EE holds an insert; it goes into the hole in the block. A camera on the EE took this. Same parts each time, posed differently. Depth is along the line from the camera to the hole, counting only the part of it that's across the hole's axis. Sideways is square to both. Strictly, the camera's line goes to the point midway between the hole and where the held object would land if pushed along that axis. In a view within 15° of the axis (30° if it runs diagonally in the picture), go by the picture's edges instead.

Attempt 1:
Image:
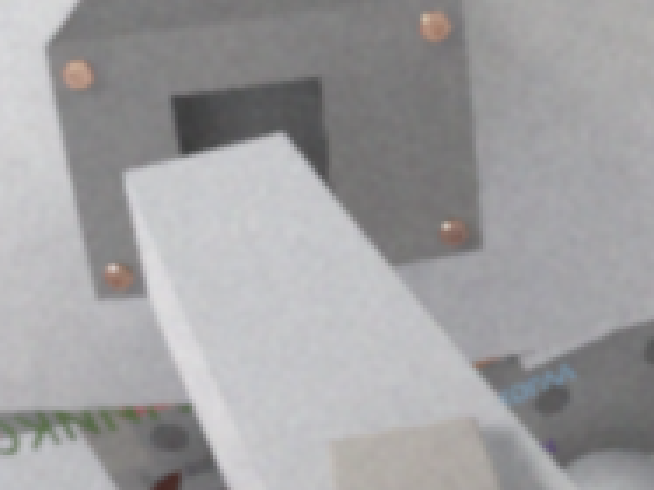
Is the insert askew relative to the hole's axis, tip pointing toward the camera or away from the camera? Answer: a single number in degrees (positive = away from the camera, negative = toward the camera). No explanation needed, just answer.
-7

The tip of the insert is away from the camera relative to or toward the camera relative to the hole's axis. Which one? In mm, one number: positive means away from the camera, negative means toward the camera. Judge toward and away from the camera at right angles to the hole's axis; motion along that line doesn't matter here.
-1

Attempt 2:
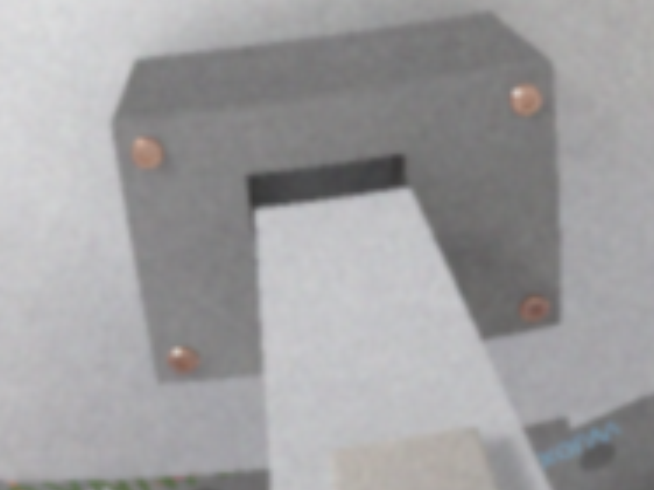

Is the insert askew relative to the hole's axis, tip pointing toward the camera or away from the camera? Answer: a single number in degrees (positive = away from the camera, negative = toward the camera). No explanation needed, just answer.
0

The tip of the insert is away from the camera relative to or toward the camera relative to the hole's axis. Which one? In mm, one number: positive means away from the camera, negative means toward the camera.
0

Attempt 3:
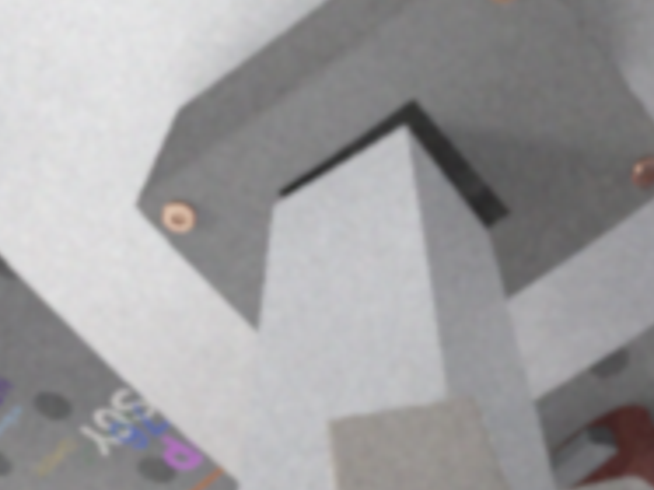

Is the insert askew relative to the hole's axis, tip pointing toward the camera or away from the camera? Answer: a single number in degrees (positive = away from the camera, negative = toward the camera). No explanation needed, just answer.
-1

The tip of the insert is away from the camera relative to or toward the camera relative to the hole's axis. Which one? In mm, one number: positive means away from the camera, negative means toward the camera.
1

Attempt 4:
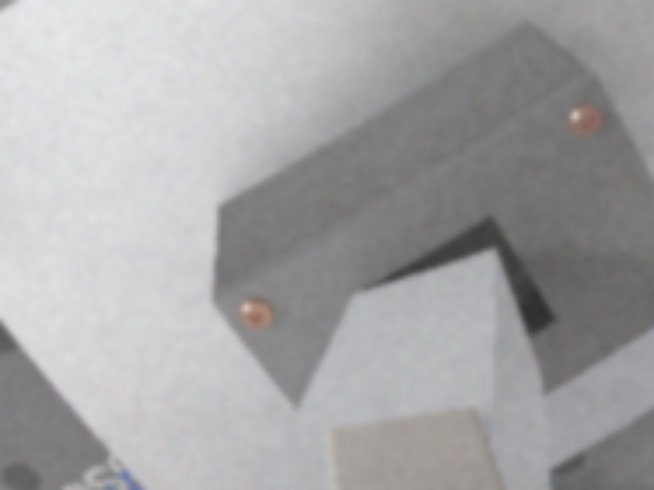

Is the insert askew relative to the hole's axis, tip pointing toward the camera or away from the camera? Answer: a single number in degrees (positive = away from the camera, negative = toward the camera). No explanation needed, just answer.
15

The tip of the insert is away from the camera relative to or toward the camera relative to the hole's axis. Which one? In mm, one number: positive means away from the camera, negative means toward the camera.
-1
